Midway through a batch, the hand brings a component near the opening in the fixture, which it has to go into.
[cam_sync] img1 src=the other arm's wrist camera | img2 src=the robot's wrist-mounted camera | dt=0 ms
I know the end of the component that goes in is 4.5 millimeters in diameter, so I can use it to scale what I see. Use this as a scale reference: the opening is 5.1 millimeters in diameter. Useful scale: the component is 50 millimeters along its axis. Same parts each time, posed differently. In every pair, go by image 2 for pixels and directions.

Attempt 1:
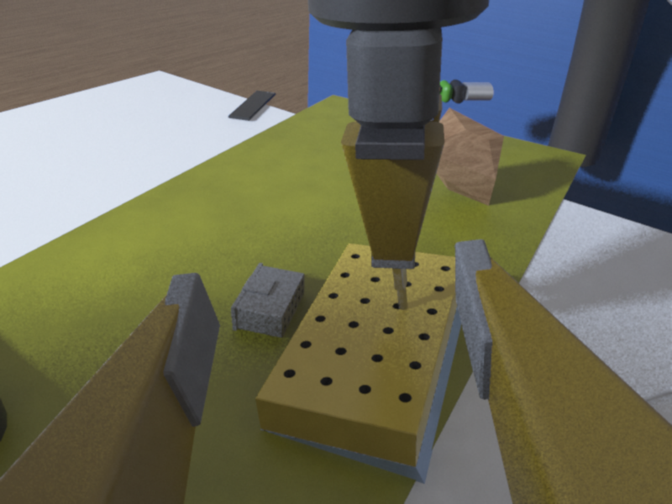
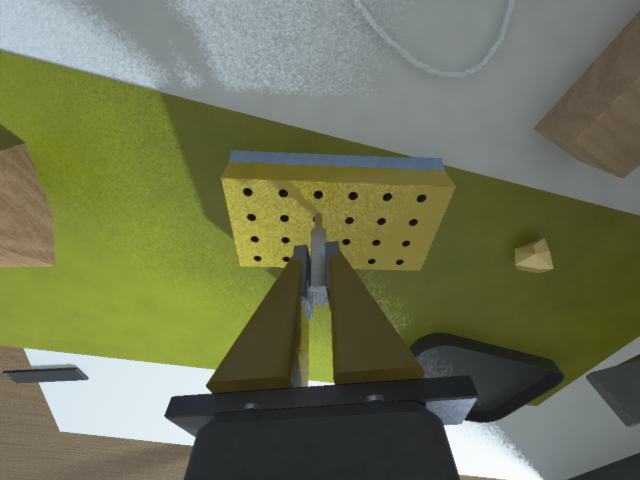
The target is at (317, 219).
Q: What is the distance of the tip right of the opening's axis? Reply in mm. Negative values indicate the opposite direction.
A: 0.9
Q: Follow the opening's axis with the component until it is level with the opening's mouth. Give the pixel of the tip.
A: (318, 215)
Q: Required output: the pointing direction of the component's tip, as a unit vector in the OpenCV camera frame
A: [-0.01, -0.72, 0.69]

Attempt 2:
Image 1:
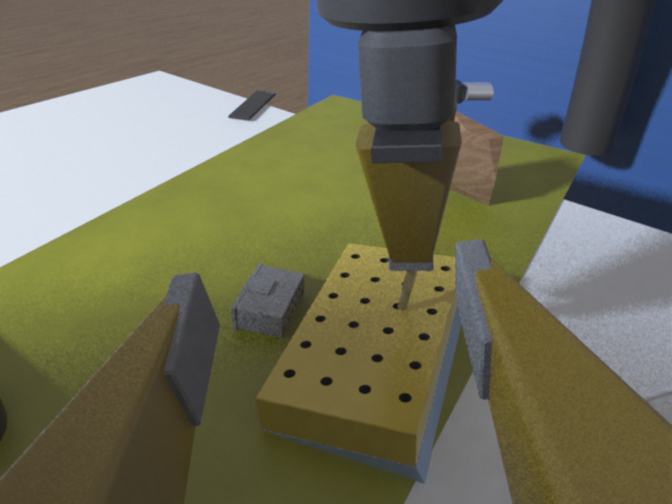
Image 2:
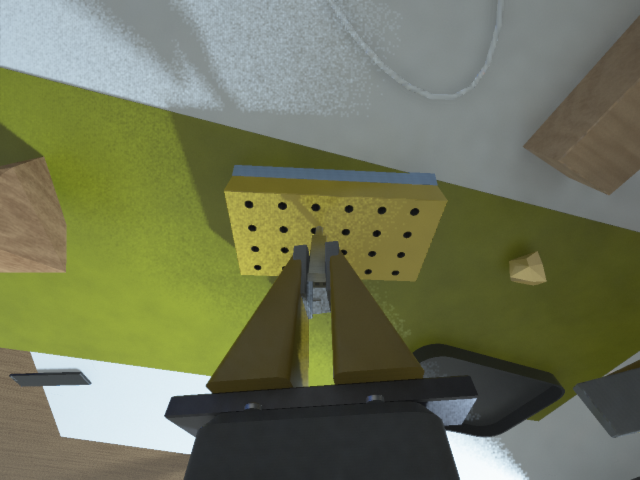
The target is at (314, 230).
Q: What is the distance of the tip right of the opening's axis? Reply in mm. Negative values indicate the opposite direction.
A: 2.8
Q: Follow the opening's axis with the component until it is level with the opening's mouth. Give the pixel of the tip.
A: (319, 227)
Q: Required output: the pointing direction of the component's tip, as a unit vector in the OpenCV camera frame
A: [0.02, -0.46, 0.89]

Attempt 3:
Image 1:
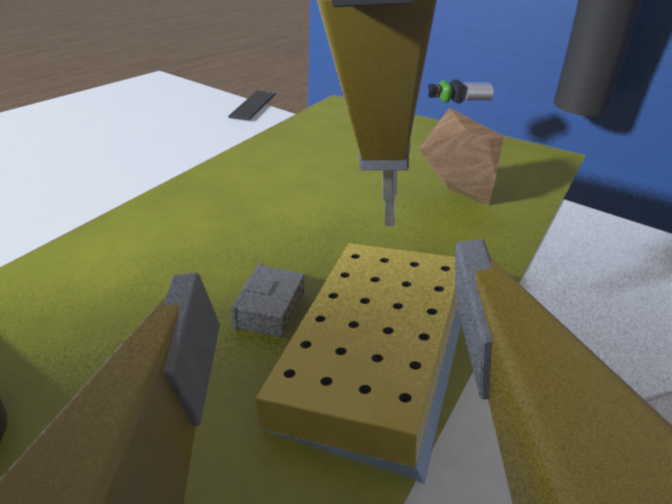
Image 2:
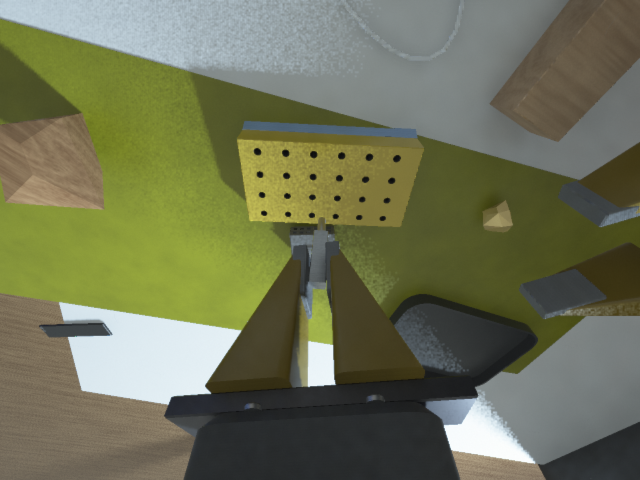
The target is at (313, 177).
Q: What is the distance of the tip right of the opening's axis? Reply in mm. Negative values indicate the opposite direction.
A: 6.8
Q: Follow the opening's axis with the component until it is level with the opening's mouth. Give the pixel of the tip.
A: (322, 180)
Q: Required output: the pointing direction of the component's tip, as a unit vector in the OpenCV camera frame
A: [0.05, -0.64, 0.77]
